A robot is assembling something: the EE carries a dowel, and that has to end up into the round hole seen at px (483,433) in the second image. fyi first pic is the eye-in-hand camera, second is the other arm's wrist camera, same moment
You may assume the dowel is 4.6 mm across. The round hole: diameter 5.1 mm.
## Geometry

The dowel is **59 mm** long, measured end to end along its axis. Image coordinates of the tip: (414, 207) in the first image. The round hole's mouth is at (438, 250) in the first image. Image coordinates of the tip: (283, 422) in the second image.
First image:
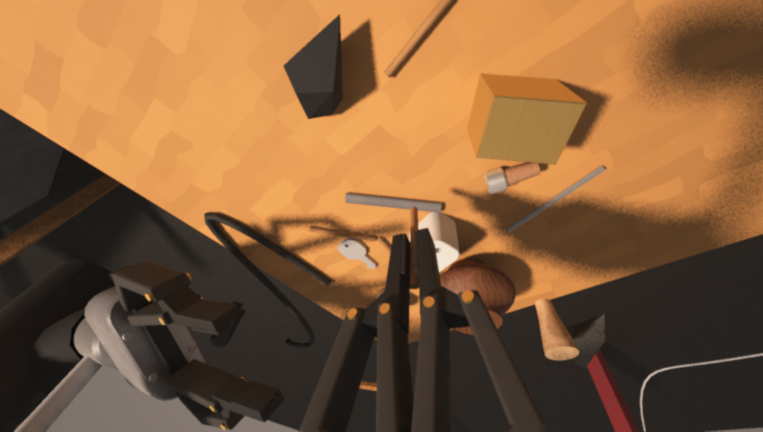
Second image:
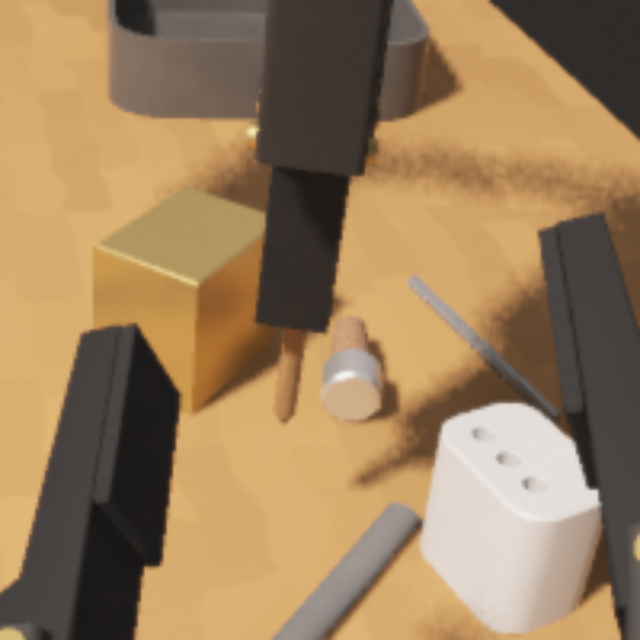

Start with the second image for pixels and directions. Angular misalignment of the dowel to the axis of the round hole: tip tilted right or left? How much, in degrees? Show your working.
Tip at (283, 422)
20 mm back along its center line: (294, 342)
If it were straight, that would be at (290, 342)
The difference has a component of 3.0 px right
At about 4.99 px/mm, that's 3.0 / 4.99 = 0.6 mm
Its back end leans asin(0.6 / 20) = 2° that way, so its tip points left
Final answer: 2° left
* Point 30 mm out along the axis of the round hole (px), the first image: (440, 285)
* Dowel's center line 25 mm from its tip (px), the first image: (414, 235)
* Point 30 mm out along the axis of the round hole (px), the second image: (507, 314)
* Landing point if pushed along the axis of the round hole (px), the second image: (283, 422)
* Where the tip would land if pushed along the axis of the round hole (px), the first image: (414, 206)
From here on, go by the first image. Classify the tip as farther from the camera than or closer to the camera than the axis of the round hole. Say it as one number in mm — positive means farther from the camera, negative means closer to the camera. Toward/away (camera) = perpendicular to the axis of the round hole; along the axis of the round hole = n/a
-39.7
